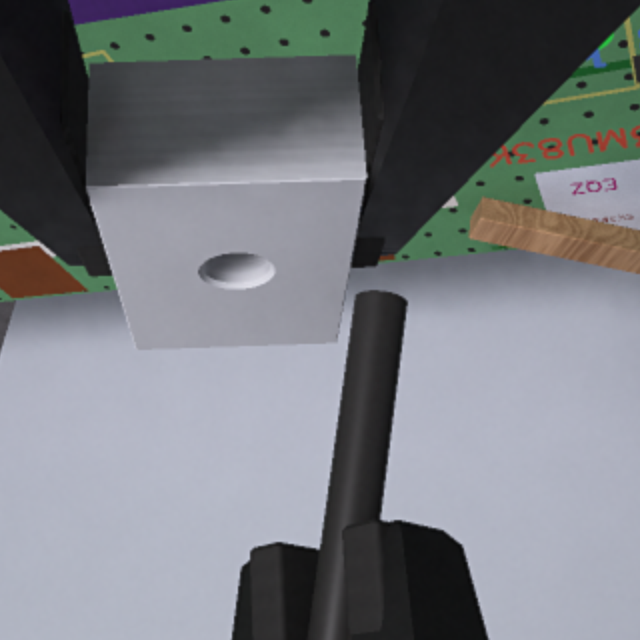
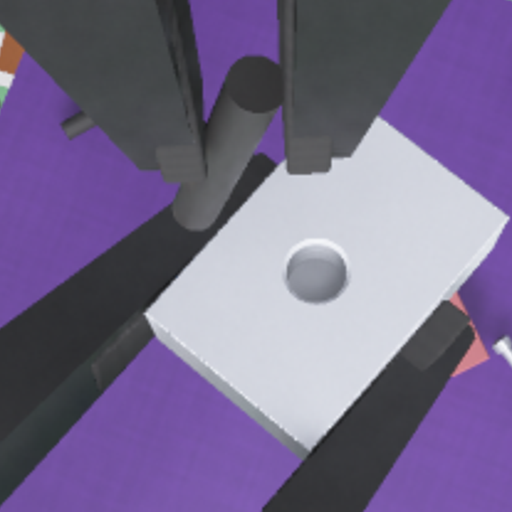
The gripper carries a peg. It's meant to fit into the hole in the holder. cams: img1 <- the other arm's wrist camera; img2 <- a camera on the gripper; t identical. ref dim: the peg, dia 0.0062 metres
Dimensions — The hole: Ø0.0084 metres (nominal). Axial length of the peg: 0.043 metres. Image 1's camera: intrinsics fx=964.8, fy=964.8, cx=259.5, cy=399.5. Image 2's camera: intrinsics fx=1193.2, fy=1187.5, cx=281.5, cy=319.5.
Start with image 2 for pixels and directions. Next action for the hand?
Tilt the peg's back end 12 degrees left and 3 degrees farther from the camera, pivoting on its tip. Shift the peg 16 mm right and 8 mm closer to the camera. Then push it straight in.

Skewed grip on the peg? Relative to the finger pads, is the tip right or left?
left
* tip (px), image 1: (381, 300)
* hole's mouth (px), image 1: (236, 271)
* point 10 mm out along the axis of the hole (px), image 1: (239, 345)
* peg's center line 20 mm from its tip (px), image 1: (359, 468)
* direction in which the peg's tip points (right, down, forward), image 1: [0.15, -0.96, 0.23]
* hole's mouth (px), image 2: (316, 271)
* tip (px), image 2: (195, 208)
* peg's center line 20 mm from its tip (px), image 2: (219, 159)
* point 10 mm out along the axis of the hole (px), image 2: (318, 250)
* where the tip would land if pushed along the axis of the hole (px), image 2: (199, 225)
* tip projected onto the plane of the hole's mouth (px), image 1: (376, 245)

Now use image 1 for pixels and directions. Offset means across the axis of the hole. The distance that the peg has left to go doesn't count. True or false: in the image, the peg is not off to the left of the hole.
True
